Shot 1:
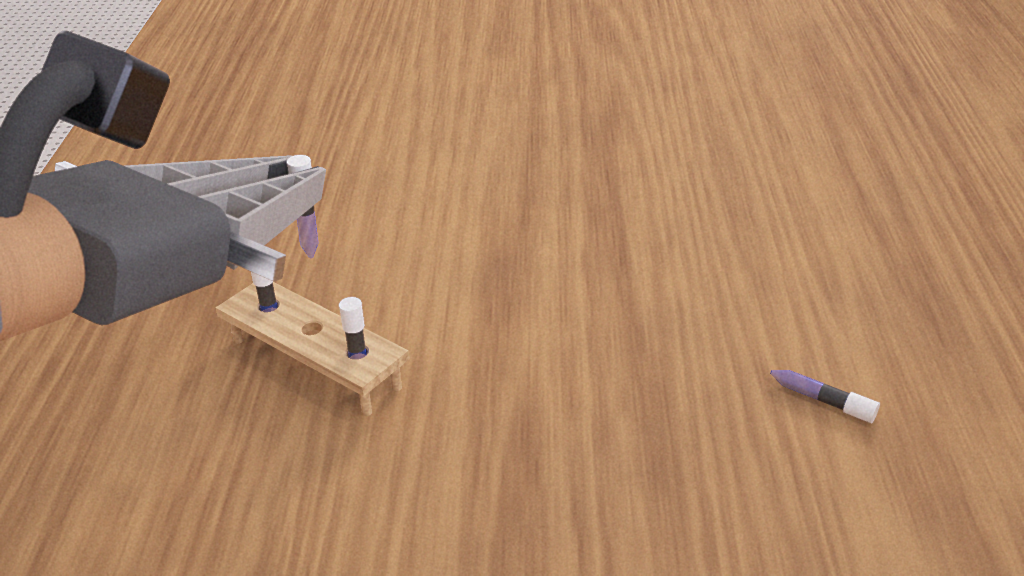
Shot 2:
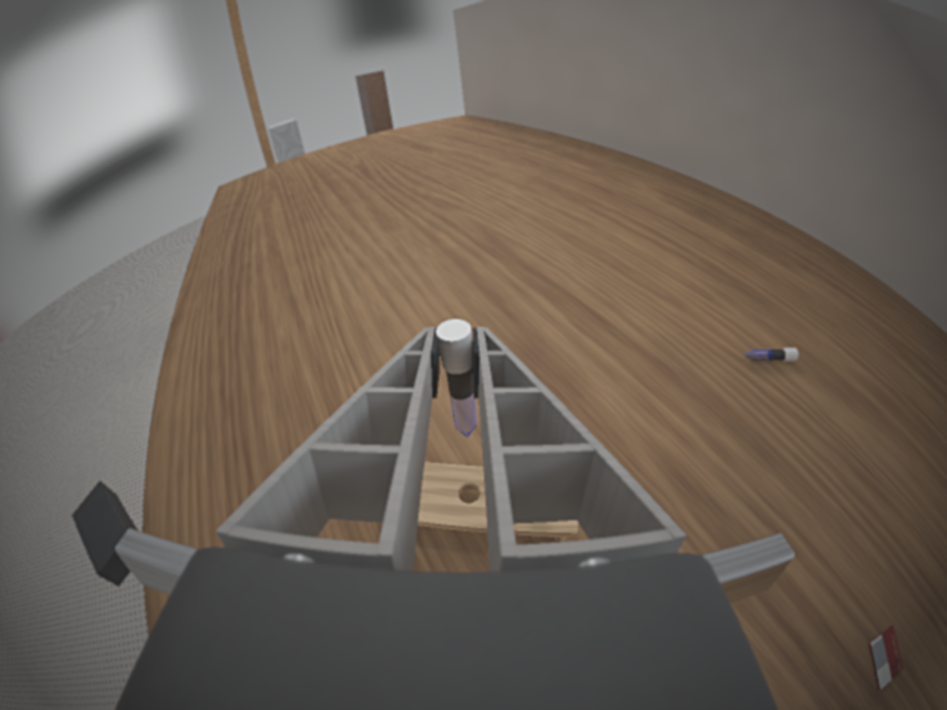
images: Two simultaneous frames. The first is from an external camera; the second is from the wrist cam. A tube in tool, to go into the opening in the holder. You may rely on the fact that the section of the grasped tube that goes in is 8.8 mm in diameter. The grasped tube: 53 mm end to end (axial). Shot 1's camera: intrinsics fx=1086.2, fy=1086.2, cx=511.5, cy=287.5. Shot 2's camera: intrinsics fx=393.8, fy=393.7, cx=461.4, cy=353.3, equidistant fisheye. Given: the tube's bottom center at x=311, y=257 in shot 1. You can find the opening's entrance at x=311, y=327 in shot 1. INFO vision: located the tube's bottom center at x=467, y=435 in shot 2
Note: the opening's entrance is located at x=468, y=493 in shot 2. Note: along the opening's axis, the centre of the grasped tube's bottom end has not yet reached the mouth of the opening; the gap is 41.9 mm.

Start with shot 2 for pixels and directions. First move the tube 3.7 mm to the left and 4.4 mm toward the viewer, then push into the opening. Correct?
Yes. It's already straight, so go ahead.
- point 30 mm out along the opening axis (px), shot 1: x=303, y=280
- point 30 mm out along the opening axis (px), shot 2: x=462, y=461
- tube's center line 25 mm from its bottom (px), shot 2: x=461, y=393
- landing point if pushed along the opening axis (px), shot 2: x=475, y=484
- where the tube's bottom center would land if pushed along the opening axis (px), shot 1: x=322, y=324
